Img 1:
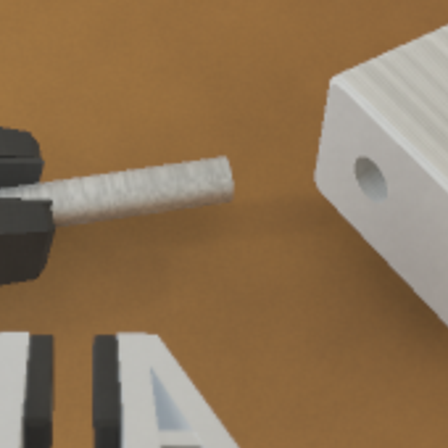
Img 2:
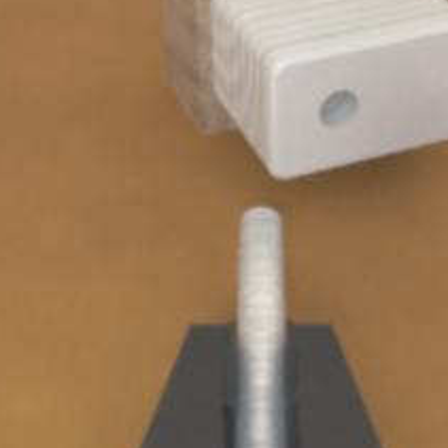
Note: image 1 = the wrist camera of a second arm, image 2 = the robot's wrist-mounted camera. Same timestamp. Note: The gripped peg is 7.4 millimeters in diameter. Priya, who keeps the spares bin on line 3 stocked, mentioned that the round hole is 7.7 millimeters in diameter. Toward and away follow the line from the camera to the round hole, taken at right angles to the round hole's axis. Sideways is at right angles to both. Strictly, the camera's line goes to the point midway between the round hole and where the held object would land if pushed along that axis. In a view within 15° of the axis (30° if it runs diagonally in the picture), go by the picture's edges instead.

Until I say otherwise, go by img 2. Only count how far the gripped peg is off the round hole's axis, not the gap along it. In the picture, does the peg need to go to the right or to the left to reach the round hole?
It needs to go to the right.
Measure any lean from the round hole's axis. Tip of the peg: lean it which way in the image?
Left
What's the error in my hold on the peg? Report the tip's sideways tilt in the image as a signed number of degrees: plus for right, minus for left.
20.0°
